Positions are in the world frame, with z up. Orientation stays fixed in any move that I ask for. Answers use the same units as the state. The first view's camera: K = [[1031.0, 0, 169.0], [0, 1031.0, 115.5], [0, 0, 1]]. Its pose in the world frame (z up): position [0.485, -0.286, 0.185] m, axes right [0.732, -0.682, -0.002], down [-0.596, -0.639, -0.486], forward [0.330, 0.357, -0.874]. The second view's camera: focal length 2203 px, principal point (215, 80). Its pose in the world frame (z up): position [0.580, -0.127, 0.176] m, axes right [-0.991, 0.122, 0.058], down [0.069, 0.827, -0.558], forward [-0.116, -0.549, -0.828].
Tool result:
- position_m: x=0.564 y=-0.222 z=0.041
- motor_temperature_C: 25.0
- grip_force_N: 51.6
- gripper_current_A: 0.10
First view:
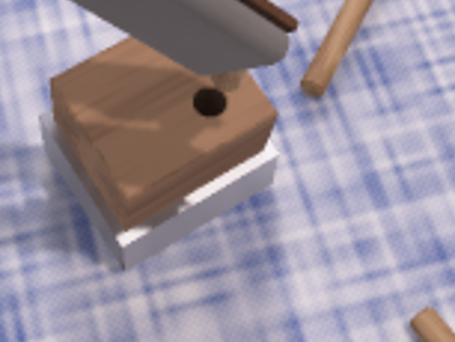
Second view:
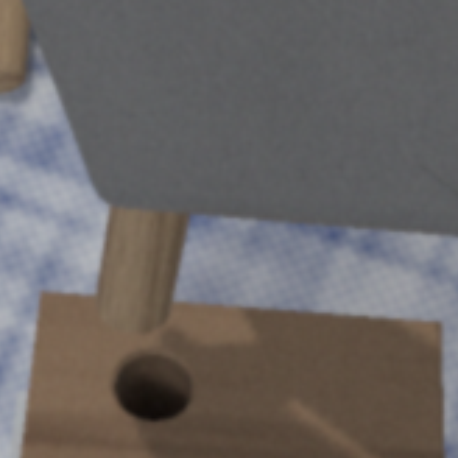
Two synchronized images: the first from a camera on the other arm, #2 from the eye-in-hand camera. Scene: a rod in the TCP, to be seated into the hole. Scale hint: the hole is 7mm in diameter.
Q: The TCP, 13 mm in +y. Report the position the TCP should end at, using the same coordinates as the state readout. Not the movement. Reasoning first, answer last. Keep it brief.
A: Now at x=0.564 y=-0.222 z=0.041
Move by x=0.000 y=0.013 z=0.000
x: 0.564 + 0.000 = 0.564
y: -0.222 + 0.013 = -0.209
z: 0.041 + 0.000 = 0.041
Answer: x=0.564 y=-0.209 z=0.041

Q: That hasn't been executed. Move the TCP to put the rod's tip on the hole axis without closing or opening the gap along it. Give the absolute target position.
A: x=0.562 y=-0.221 z=0.041
